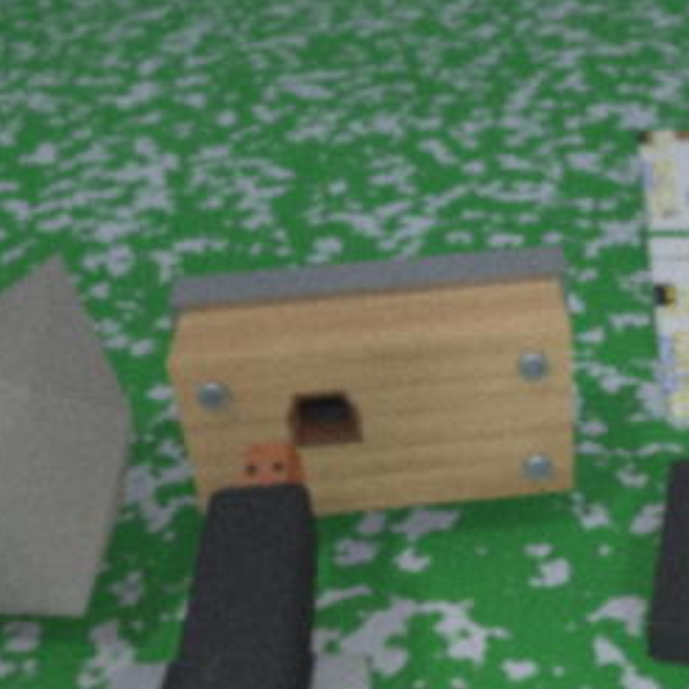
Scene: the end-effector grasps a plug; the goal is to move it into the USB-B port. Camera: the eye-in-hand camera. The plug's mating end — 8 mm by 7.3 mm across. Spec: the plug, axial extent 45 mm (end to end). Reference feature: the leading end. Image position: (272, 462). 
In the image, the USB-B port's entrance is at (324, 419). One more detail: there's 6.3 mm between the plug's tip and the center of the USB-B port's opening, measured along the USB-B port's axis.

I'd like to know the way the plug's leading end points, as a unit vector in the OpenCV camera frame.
[-0.09, -0.51, 0.86]

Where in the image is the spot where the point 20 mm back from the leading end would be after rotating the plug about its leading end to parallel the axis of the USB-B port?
(259, 565)

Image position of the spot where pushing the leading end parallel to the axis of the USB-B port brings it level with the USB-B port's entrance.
(276, 434)

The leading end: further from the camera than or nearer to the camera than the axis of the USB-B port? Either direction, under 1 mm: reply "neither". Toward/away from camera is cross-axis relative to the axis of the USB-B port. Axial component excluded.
further

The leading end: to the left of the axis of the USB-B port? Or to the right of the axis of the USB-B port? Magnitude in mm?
left, 6 mm

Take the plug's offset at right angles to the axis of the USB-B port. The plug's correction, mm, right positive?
6 mm

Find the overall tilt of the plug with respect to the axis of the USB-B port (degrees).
0 deg
